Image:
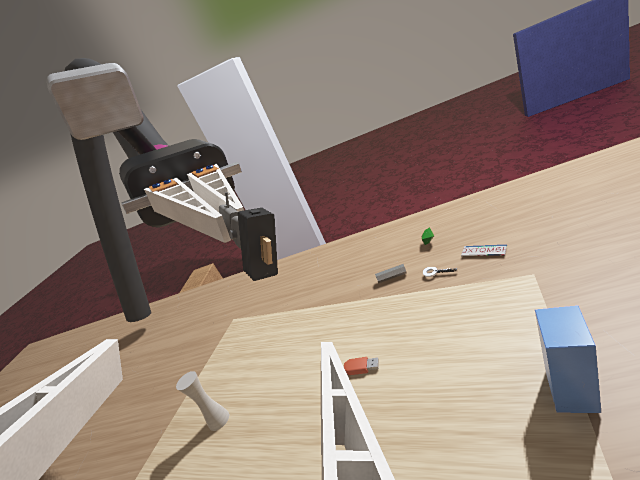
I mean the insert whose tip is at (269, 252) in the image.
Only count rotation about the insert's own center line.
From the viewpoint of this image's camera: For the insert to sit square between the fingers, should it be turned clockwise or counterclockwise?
counterclockwise
